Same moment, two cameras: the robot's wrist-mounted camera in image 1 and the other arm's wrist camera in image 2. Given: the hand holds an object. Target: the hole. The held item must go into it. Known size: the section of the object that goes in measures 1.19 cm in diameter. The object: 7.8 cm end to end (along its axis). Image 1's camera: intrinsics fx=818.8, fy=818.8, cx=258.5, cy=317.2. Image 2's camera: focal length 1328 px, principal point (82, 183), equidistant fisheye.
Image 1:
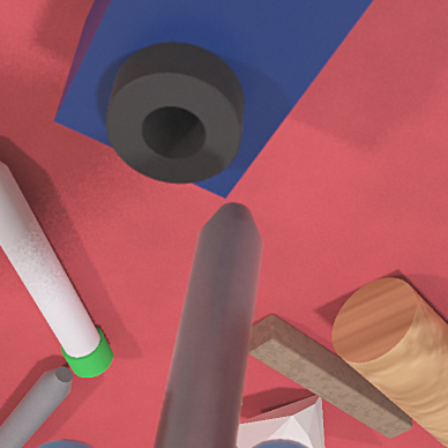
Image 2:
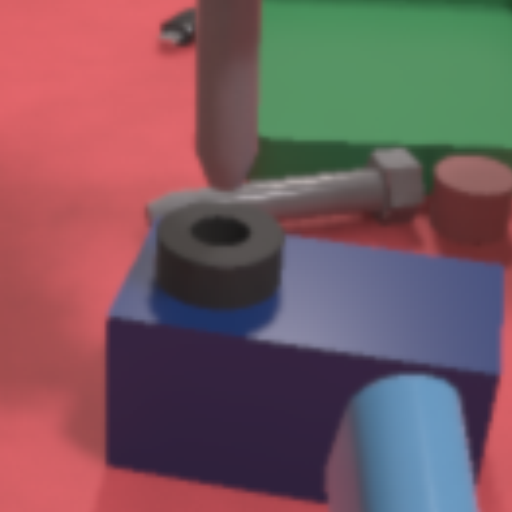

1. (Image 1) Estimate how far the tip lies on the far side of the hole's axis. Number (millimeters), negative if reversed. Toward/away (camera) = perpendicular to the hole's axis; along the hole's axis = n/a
2.6

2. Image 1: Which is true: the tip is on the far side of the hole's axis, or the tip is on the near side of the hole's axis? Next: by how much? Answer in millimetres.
2.6 mm to the far side

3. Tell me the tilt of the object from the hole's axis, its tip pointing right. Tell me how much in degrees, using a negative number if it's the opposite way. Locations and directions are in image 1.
4

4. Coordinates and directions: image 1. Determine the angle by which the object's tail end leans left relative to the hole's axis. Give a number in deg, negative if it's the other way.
4

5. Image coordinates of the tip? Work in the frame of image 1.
(234, 215)

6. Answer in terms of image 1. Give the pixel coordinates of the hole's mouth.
(173, 133)

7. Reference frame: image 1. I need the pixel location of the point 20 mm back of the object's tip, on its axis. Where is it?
(220, 296)

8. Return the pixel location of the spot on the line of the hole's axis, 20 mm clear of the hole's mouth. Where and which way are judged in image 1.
(162, 202)

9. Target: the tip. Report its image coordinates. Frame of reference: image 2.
(224, 184)

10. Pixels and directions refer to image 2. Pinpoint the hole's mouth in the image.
(220, 231)

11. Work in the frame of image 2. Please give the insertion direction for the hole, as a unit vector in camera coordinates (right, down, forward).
[0.01, 0.88, 0.47]

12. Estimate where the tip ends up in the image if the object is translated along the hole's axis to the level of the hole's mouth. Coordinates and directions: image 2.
(220, 265)

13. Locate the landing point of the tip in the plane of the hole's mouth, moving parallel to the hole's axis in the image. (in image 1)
(239, 152)
